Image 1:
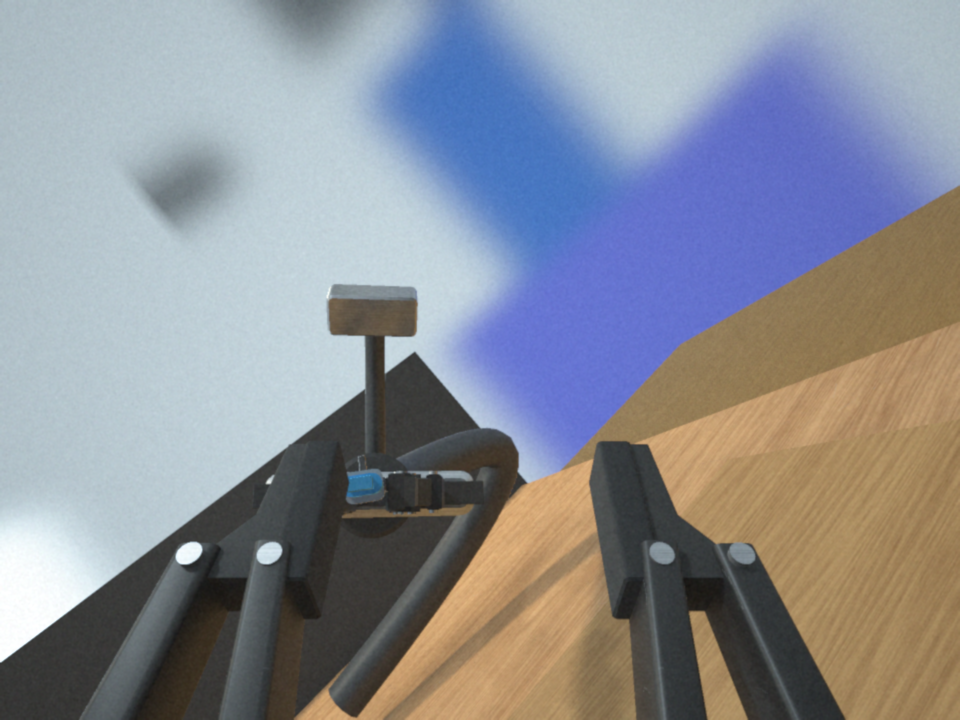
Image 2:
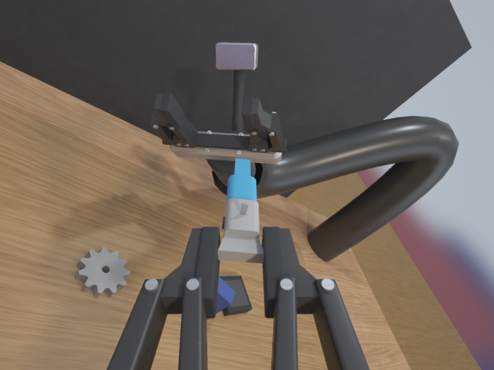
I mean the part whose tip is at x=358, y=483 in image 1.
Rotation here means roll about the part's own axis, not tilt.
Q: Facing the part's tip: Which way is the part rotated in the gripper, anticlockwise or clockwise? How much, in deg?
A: anticlockwise, 8°

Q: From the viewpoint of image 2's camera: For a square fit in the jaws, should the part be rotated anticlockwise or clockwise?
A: anticlockwise
